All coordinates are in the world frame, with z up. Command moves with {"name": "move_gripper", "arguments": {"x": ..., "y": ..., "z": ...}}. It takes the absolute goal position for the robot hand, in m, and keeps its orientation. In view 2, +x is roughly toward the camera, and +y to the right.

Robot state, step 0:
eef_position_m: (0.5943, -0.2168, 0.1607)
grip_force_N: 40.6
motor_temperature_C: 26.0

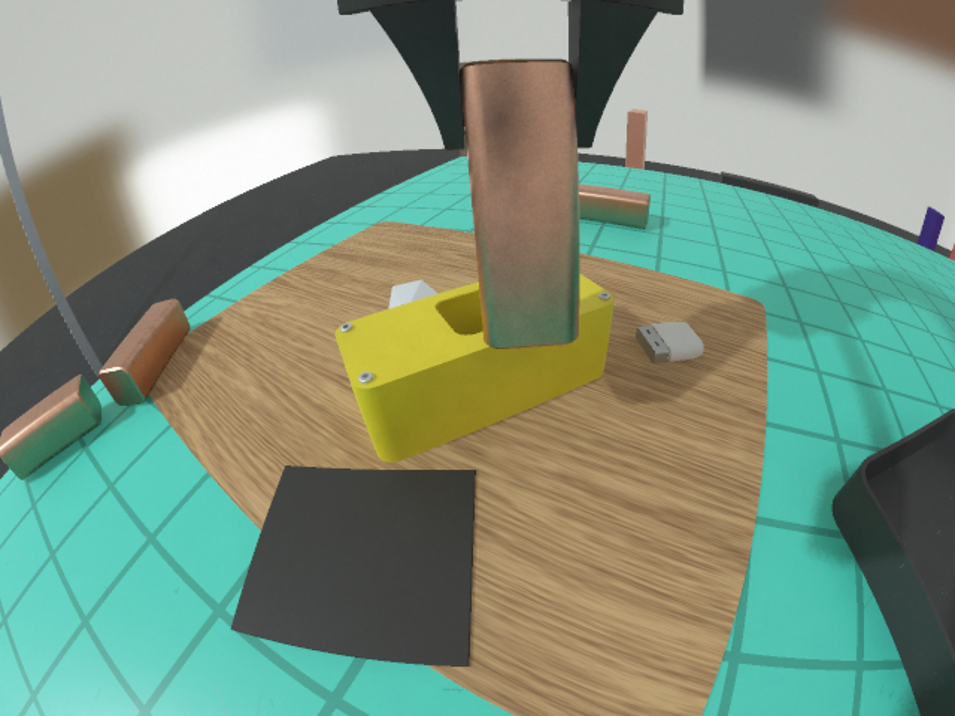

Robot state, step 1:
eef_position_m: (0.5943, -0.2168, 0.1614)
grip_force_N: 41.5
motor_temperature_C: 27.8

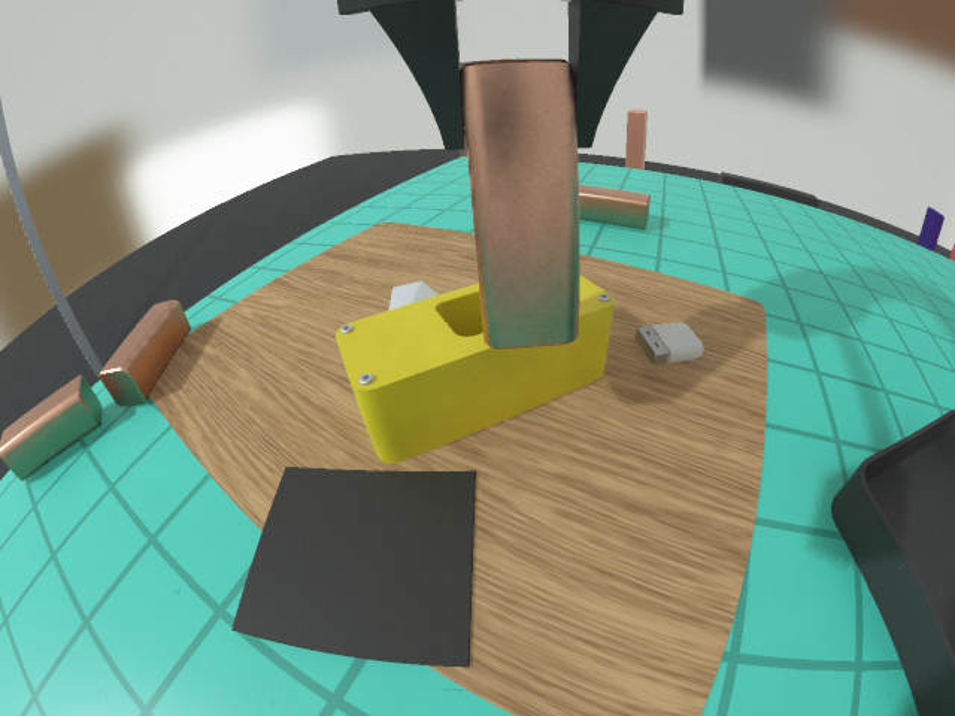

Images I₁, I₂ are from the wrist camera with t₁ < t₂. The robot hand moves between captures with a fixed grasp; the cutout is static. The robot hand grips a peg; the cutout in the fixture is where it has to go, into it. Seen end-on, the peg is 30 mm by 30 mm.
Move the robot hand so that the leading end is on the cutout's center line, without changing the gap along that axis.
{"name": "move_gripper", "arguments": {"x": 0.5642, "y": -0.2388, "z": 0.1614}}

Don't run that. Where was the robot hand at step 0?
(0.5943, -0.2168, 0.1607)

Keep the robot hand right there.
{"name": "move_gripper", "arguments": {"x": 0.5943, "y": -0.2168, "z": 0.1614}}

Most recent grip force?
41.5 N
